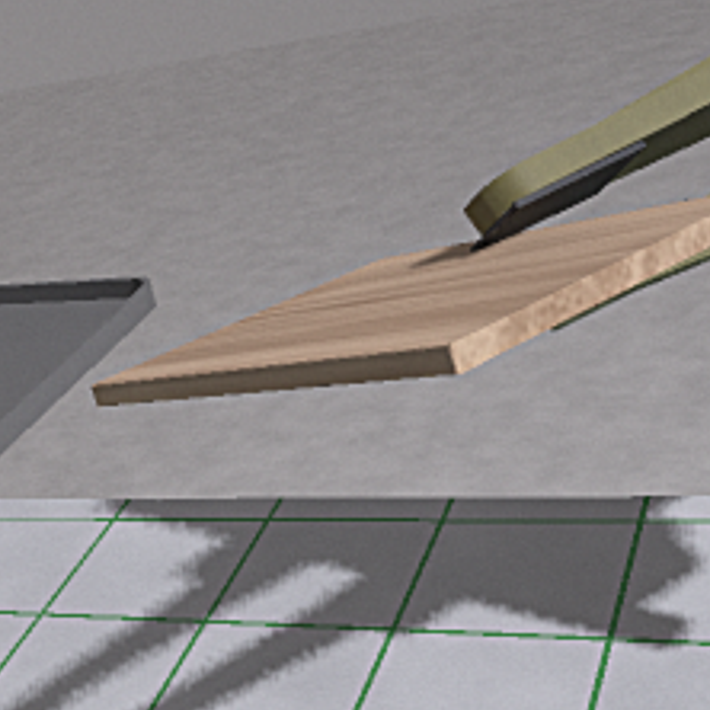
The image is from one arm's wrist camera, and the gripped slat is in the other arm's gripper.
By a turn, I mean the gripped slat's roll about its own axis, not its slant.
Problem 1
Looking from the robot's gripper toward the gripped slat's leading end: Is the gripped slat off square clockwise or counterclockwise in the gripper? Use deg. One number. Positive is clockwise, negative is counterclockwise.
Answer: -26

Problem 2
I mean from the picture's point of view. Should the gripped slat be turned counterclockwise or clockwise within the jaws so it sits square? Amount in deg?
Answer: 26° counterclockwise

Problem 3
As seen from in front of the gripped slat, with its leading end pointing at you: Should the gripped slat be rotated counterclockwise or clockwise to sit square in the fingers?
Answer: Counterclockwise
